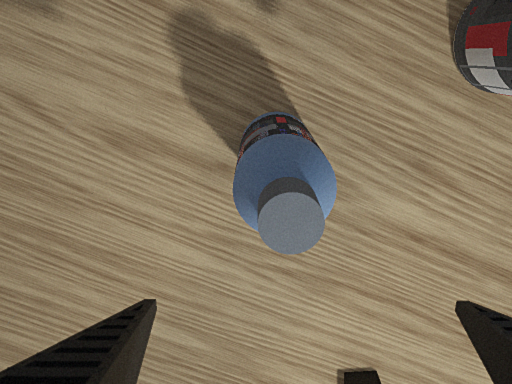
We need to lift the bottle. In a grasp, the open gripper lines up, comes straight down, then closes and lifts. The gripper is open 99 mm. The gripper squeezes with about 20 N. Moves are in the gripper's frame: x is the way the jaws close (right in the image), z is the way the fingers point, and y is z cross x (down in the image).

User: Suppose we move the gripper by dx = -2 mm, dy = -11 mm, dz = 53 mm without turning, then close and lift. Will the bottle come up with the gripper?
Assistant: Yes

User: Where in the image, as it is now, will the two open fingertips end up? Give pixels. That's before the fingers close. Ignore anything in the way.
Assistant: (178, 215) and (402, 216)
